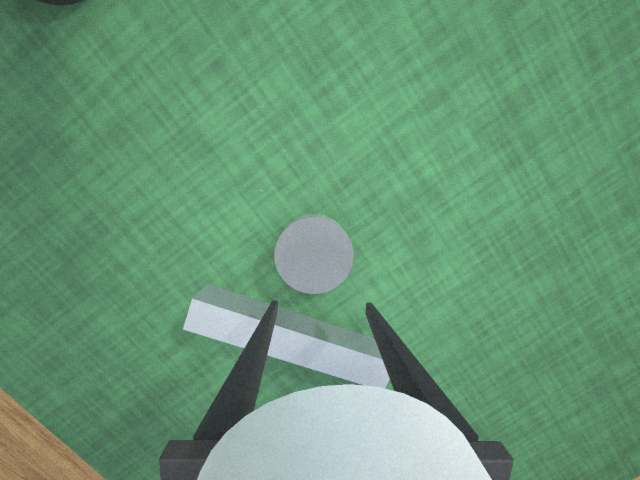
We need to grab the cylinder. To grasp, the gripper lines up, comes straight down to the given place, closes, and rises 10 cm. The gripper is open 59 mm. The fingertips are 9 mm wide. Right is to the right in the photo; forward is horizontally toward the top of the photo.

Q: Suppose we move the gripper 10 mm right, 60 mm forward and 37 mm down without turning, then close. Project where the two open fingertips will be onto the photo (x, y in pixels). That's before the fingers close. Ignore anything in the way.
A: [294, 210] and [371, 213]

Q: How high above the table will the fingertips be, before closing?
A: 13 mm

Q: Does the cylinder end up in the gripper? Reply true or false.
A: false

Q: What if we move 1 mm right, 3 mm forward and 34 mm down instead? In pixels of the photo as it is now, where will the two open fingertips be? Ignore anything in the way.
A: [284, 282] and [358, 285]

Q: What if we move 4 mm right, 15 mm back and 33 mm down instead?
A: [289, 305] and [362, 306]

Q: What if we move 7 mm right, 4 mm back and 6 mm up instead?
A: [287, 315] and [377, 317]
